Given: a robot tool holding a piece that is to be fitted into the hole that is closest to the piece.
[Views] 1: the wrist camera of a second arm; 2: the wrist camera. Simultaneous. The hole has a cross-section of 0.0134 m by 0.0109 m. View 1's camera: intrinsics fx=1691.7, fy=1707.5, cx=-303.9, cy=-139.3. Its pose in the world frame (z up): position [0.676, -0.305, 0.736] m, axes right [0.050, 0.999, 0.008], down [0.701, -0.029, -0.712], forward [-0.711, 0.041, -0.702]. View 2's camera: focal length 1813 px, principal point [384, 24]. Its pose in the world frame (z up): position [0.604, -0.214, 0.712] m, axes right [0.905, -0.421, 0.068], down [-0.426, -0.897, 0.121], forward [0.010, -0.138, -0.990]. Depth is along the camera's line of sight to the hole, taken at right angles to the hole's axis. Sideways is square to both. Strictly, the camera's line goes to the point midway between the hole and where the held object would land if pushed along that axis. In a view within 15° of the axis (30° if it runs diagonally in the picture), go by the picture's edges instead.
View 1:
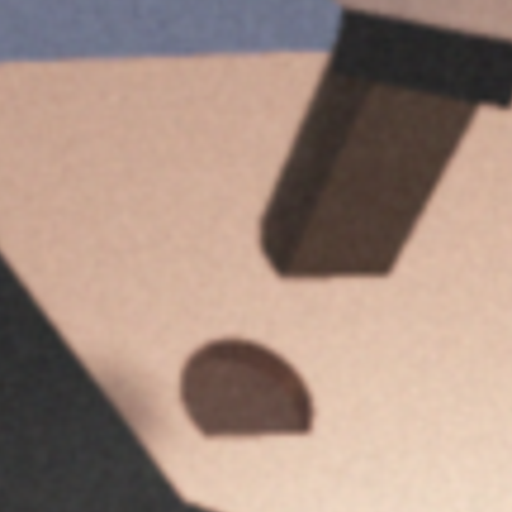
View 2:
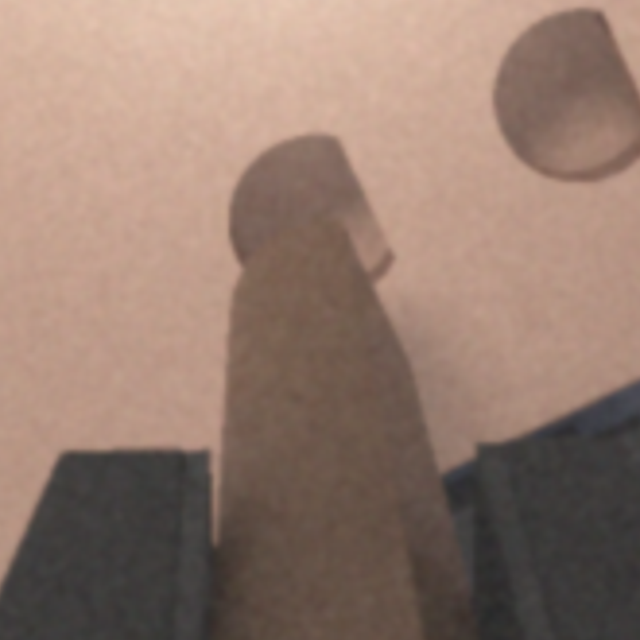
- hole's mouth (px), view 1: [246, 397]
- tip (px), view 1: [323, 247]
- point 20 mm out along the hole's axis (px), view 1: [297, 290]
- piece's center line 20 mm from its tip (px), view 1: [388, 110]
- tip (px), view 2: [326, 314]
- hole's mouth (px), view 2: [316, 221]
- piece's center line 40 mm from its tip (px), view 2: [362, 604]
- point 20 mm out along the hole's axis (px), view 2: [326, 291]
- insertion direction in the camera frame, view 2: [-0.07, -0.12, 0.99]
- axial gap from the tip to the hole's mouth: 27.1 mm
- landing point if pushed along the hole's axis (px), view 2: [313, 214]
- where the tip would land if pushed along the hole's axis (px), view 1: [251, 397]

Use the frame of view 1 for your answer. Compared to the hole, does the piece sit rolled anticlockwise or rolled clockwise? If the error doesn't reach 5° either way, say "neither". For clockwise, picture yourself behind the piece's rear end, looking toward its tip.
neither
